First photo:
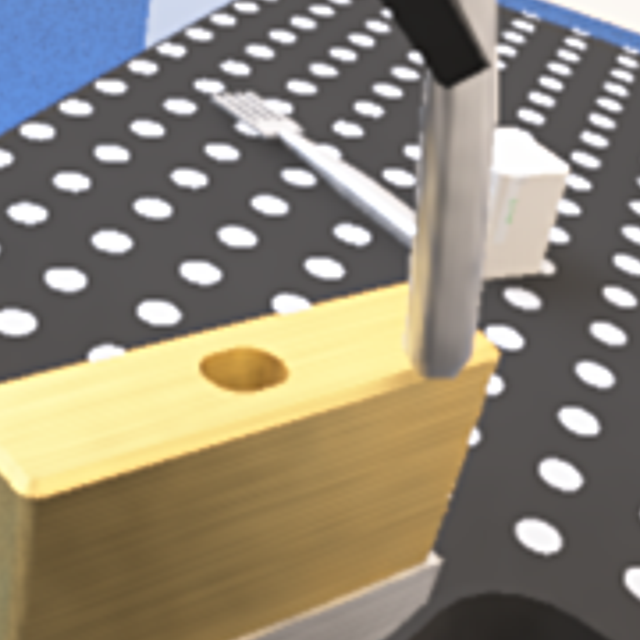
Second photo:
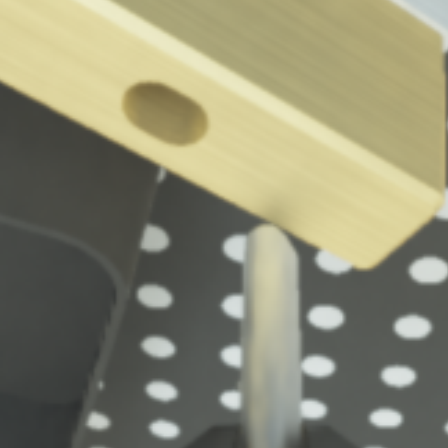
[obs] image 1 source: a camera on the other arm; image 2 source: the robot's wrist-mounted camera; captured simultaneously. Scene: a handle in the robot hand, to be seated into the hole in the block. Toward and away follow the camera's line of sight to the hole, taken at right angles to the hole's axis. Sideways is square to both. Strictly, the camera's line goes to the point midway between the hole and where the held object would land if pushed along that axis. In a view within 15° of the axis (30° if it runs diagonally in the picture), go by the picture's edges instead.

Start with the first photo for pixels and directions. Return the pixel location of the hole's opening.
(244, 369)

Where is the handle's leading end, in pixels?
(435, 373)

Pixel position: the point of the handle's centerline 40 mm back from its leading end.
(457, 146)

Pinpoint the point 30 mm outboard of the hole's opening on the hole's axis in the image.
(277, 207)

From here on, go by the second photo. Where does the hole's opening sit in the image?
(165, 114)

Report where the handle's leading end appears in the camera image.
(270, 239)

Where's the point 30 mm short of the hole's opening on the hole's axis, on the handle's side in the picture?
(132, 238)

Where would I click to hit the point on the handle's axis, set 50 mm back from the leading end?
(271, 428)

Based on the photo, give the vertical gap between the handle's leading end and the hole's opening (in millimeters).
0.8 mm

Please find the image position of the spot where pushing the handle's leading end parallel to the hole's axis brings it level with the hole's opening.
(271, 236)

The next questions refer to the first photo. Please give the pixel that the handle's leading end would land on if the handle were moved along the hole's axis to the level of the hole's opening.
(434, 376)

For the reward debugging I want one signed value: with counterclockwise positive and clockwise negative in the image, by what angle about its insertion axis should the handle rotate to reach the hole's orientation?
29°

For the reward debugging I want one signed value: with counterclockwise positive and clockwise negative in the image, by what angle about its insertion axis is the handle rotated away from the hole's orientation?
-29°

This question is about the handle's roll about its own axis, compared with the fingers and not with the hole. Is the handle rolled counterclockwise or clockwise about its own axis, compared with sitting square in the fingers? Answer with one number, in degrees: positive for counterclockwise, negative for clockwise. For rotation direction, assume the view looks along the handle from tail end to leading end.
+28

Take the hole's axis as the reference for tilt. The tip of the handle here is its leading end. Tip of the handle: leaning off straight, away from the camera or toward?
Toward

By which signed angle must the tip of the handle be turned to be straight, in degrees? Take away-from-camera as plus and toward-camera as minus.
+8°

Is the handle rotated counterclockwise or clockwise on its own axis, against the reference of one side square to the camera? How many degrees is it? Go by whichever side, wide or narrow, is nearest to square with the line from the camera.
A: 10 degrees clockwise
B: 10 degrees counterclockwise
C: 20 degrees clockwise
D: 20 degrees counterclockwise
D

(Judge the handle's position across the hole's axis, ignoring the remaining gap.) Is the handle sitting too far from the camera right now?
Yes

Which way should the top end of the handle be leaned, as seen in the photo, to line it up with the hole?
Right

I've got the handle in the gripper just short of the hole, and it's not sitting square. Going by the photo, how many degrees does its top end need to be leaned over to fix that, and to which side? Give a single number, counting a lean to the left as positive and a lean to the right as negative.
-9°
